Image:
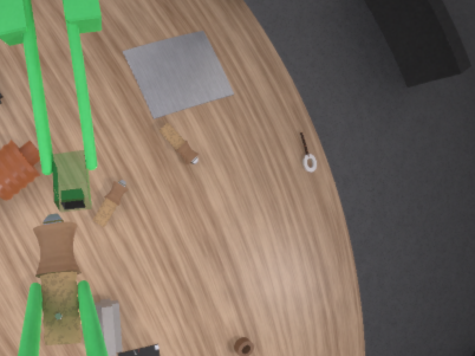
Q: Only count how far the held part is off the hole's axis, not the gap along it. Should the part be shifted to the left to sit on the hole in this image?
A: No

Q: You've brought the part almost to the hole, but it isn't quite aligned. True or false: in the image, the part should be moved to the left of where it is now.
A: False

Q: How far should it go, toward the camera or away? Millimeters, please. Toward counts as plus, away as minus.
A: -3.2 mm
